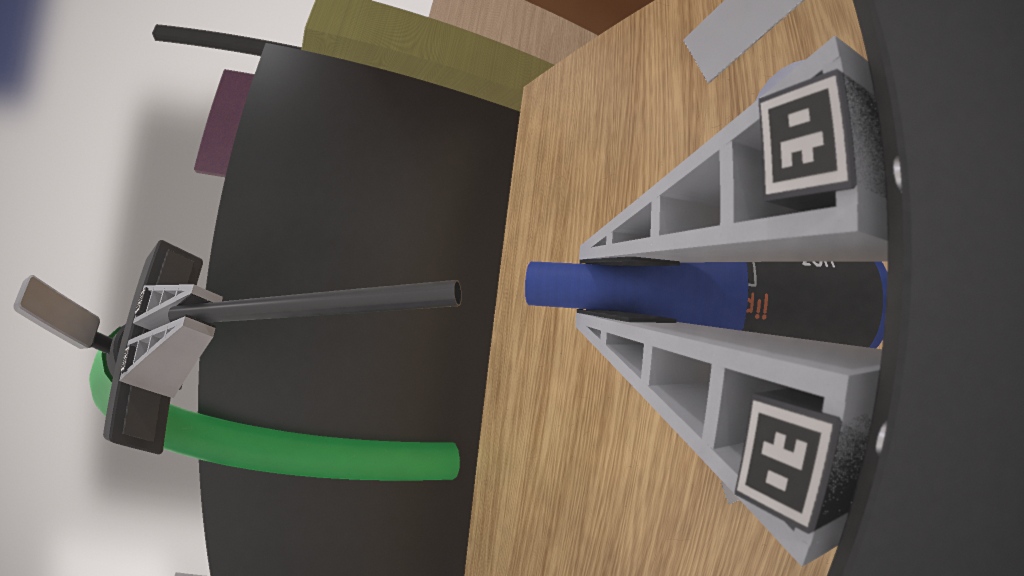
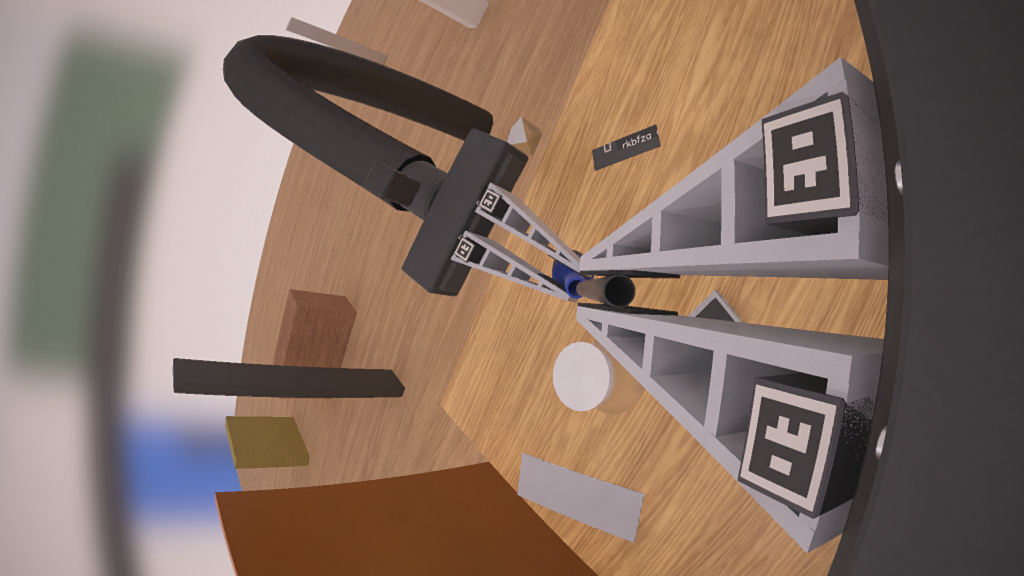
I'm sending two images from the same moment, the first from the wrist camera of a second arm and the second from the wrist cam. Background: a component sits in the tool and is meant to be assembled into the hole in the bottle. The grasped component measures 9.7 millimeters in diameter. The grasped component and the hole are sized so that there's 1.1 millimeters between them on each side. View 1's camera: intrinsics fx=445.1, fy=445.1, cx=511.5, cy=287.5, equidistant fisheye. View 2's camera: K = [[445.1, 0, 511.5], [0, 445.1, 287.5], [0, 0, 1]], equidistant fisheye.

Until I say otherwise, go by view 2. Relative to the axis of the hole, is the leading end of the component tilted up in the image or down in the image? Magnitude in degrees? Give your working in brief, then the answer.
Leading end at (583, 288)
50 mm back along its center line: (589, 289)
If it were straight, that would be at (589, 303)
The difference has a component of 14.3 px up in the image
At about 1.84 px/mm, that's 14.3 / 1.84 = 7.8 mm
Its back end leans asin(7.8 / 50) = 9° that way, so its leading end points down in the image
Answer: down, 9°

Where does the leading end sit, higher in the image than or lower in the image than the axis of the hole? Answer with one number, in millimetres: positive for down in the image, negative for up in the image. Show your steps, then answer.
Leading end at (583, 288), hole at (576, 288)
Gap along the axis ≈ 26.5 mm
Pushed straight in, it lands at (581, 282)
Its miss has a component of 5.5 px up in the image
Scale that way ≈ 1.4 px/mm
Offset = 5.5 / 1.4 = 3.9 mm
Answer: -3.9

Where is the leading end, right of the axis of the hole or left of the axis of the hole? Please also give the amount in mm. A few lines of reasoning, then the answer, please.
Leading end at (583, 288), hole at (576, 288)
Gap along the axis ≈ 26.5 mm
Pushed straight in, it lands at (581, 282)
Its miss has a component of 4.8 px right
Scale that way ≈ 1.41 px/mm
Offset = 4.8 / 1.41 = 3.4 mm
Answer: right, 3.4 mm
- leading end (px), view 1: (457, 292)
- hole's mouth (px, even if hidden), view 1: (529, 283)
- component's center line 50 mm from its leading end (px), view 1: (340, 302)
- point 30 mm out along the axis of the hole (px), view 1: (448, 278)
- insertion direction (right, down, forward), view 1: [0.97, 0.06, -0.23]
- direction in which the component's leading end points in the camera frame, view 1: [0.98, -0.08, -0.16]
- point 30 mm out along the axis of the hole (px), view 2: (578, 295)
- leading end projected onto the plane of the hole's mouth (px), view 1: (529, 297)

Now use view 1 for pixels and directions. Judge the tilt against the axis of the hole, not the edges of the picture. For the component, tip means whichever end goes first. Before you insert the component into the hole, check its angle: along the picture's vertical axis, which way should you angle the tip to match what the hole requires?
Down

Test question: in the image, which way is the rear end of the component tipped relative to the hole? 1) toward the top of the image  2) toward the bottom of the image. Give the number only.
2

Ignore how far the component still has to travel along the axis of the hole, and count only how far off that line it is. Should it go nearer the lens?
Yes

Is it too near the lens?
No
